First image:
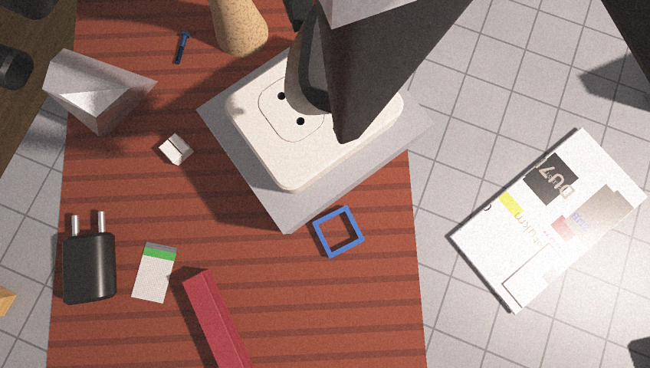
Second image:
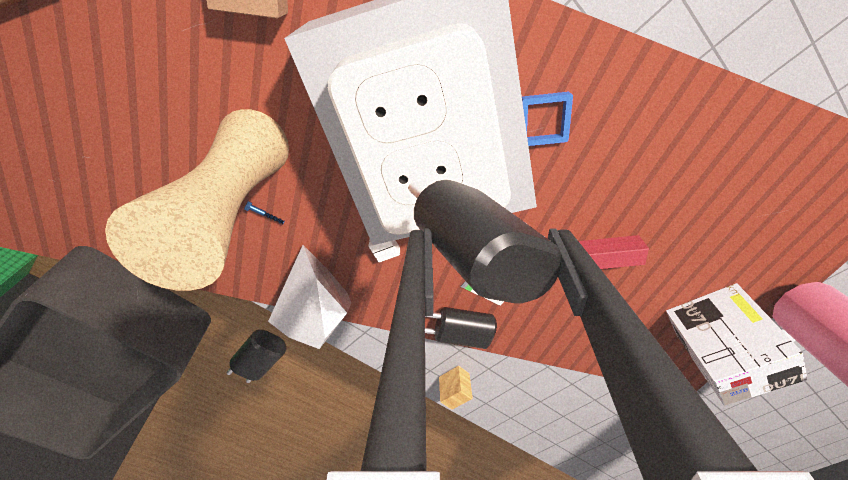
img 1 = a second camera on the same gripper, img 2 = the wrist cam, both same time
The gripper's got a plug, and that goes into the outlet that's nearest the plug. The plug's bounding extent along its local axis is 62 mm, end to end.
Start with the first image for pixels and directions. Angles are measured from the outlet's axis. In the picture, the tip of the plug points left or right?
left
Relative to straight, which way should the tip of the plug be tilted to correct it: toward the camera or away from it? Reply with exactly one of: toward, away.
toward
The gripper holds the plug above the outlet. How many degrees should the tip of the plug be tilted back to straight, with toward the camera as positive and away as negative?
+21.6°
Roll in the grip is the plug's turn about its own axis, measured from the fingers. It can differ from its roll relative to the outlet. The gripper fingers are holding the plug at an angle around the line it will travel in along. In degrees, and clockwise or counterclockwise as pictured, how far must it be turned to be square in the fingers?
26.2 degrees, counterclockwise
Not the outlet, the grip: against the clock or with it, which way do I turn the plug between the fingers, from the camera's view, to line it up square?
against
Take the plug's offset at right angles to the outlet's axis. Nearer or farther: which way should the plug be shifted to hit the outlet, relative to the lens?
Farther
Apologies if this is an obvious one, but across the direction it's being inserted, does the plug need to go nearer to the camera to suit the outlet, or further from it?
further
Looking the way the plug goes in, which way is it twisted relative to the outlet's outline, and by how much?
Clockwise, 42.7°
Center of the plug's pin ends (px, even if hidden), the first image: (304, 80)
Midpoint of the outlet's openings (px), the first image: (290, 108)
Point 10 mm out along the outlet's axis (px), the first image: (289, 101)
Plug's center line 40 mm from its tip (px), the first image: (323, 66)
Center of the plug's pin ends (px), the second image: (432, 193)
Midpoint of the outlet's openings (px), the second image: (422, 174)
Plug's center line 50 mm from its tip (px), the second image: (499, 253)
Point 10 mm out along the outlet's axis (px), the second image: (422, 184)
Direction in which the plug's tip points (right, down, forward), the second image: [-0.39, -0.45, 0.80]
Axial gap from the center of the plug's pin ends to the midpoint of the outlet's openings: 34.8 mm
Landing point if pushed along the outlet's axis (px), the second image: (430, 157)
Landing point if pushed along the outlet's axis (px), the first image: (307, 108)
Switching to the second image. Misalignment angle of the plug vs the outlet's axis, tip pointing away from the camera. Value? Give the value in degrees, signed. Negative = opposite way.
4.2
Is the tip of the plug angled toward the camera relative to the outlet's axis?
No
